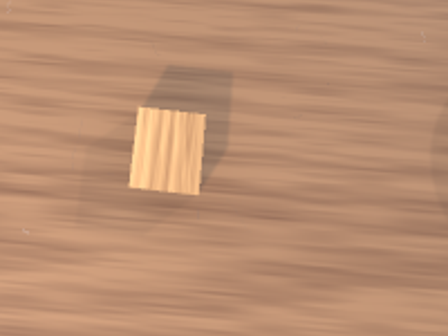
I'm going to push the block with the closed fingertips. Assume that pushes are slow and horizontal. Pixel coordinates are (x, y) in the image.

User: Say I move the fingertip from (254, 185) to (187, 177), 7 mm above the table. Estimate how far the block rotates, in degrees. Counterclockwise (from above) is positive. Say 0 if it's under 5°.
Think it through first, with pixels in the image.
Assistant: In the image, it goes mostly left.
The center of mass is at (167, 151).
The push's line passes below the center of mass.
Pushing left, below the center of mass, turns it clockwise.
Answer: -27
